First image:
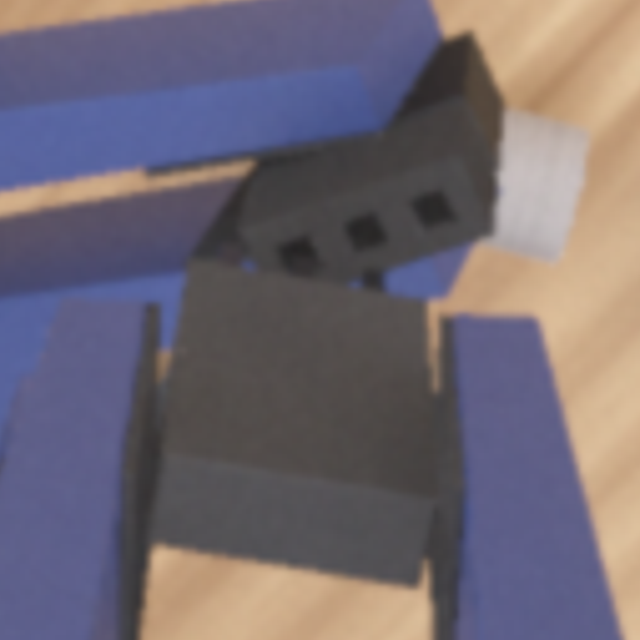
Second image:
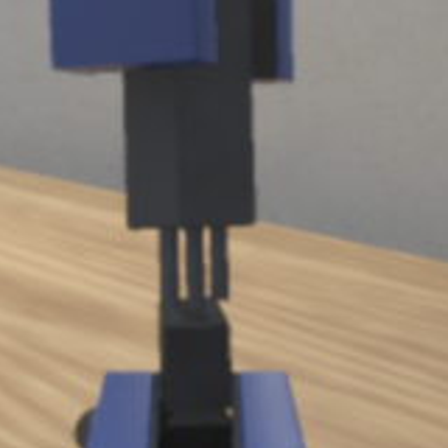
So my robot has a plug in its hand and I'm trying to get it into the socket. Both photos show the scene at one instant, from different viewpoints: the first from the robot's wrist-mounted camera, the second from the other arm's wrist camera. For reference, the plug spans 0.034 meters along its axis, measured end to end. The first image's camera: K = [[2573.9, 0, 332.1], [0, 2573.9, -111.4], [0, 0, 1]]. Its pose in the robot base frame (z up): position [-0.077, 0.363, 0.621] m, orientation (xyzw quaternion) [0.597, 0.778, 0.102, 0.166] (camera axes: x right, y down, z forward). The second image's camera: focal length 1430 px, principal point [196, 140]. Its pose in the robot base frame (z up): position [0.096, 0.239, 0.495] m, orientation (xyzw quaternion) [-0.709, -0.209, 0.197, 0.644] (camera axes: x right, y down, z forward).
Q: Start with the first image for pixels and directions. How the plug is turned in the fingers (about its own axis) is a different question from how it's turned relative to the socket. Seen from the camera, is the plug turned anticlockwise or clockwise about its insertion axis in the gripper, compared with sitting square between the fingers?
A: Clockwise
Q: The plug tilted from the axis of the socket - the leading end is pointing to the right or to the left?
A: left
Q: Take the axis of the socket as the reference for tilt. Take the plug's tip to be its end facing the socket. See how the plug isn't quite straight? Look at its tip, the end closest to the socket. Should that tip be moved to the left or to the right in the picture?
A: Right
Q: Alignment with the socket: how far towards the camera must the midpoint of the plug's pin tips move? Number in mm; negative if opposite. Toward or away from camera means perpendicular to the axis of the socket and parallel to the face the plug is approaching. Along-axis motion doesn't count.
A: 3
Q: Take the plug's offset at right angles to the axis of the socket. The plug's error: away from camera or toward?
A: Away from the camera.
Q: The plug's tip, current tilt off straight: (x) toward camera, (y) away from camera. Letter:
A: y
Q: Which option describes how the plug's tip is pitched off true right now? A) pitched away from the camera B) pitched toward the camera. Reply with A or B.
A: A
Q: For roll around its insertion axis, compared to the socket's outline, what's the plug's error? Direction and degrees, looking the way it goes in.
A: Clockwise 34°
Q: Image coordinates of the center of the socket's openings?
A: [364, 235]
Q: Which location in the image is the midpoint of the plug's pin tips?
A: [302, 266]
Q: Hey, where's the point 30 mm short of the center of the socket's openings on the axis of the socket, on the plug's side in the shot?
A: [321, 470]
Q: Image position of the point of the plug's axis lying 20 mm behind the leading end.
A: [296, 406]
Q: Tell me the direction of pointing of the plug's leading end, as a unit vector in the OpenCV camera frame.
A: [0.01, -0.30, 0.96]
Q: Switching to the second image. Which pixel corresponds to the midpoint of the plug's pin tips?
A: [196, 304]
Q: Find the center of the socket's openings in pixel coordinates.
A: [192, 309]
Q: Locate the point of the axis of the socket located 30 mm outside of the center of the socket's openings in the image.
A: [187, 27]
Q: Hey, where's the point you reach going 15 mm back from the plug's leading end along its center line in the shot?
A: [192, 159]
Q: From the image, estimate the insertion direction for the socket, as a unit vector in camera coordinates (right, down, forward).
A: [0.02, 1.00, 0.05]
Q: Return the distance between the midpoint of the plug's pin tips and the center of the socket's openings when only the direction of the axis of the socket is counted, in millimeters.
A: 1
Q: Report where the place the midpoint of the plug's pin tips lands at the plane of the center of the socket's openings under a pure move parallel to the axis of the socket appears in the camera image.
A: [196, 316]
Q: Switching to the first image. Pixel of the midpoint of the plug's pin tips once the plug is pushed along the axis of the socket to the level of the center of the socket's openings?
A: [304, 257]
